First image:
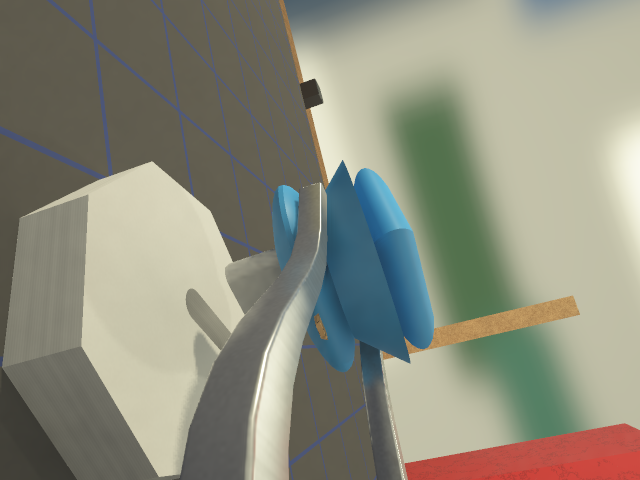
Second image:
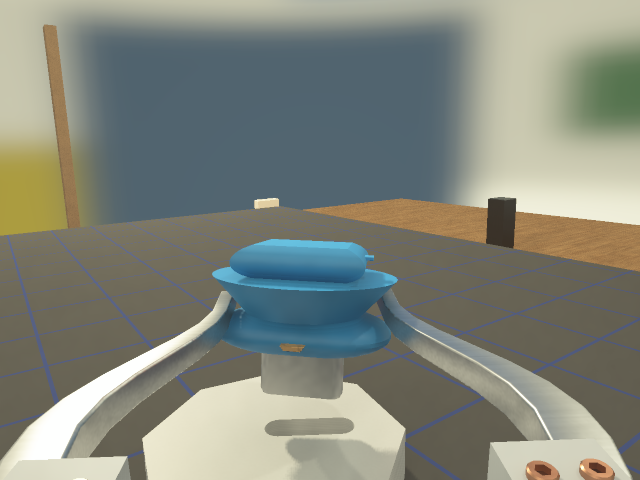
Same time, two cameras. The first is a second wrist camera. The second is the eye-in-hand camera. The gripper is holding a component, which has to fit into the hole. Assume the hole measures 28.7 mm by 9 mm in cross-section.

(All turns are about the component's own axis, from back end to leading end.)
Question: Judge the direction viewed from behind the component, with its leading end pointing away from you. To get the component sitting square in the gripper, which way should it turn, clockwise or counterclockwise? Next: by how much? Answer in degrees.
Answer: Counterclockwise, 9°

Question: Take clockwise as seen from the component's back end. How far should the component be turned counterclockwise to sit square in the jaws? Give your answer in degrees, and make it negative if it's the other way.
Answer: 9

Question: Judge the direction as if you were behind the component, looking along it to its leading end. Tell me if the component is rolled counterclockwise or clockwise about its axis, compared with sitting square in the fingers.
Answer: Clockwise
